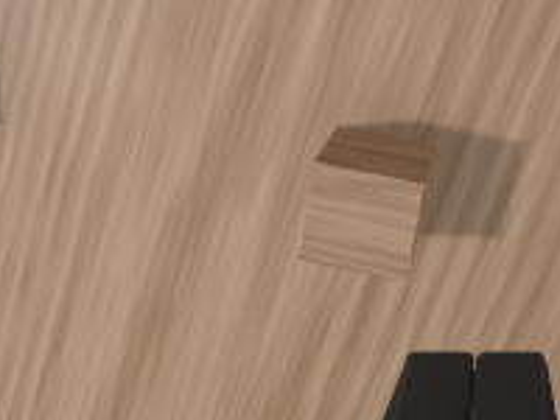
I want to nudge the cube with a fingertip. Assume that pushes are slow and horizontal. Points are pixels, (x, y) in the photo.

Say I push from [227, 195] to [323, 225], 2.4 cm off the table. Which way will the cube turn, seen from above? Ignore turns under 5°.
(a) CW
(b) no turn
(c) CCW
c
